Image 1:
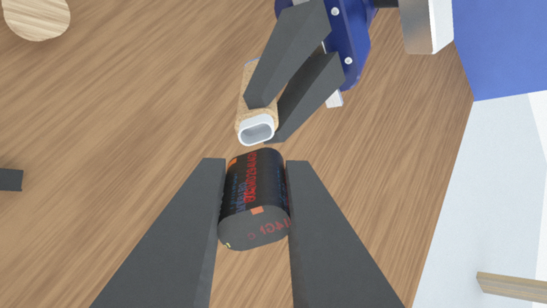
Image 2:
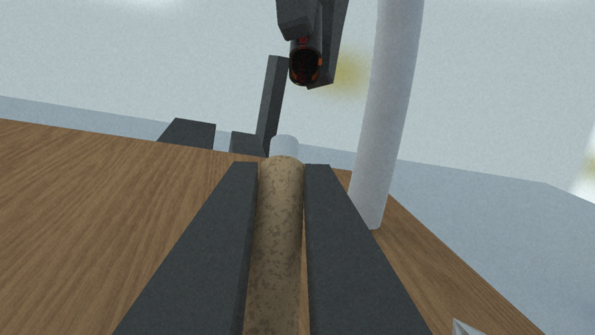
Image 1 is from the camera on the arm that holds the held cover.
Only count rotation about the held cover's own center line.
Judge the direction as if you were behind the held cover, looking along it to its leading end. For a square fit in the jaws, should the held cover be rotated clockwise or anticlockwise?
clockwise
